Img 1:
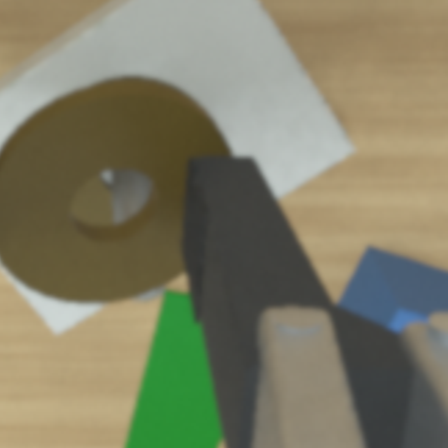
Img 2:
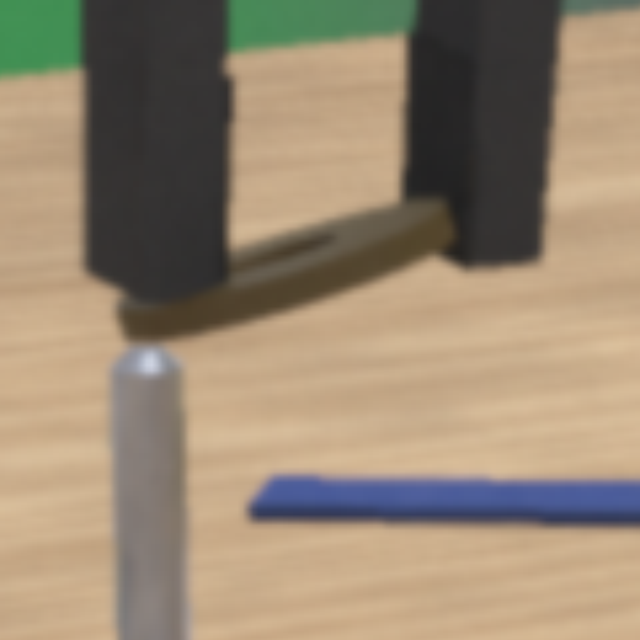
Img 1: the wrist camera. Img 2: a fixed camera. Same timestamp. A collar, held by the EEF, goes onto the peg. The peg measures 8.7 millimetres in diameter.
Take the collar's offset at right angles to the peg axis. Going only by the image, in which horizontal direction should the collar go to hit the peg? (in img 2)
Leftward
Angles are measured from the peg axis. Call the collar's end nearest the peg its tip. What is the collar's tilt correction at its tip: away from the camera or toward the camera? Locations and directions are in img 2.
The tip needs 4° away from the camera.
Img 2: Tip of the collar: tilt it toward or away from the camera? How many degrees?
Away, 4°
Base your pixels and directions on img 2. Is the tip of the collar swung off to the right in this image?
Yes.
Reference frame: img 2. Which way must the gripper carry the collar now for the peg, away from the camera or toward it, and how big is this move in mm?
Away from the camera, 16.9 mm.
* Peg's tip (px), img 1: (142, 286)
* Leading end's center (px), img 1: (108, 190)
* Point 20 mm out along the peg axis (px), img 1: (149, 354)
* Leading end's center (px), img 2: (289, 289)
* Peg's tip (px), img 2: (145, 349)
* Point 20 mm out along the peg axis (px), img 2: (140, 177)
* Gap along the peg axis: 9.8 mm
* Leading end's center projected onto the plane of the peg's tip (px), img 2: (291, 375)
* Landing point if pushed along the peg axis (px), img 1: (107, 163)
